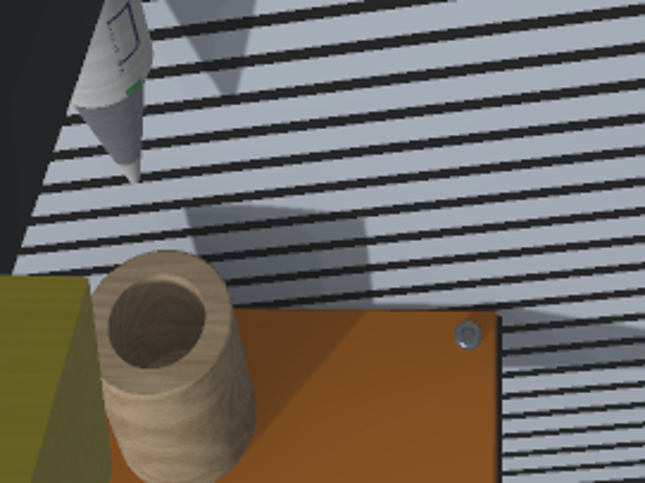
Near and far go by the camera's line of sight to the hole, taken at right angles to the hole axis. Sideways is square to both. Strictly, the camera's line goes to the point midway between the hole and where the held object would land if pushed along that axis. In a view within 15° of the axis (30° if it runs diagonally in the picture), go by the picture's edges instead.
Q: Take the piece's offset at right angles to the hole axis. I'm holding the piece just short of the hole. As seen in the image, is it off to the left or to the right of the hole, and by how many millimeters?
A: To the right, 3.1 mm

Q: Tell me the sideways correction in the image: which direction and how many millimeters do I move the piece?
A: Left, 3.1 mm

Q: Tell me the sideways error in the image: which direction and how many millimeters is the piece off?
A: Right, 3.1 mm

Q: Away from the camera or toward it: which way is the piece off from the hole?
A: away

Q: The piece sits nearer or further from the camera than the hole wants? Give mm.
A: Further, 5.2 mm.
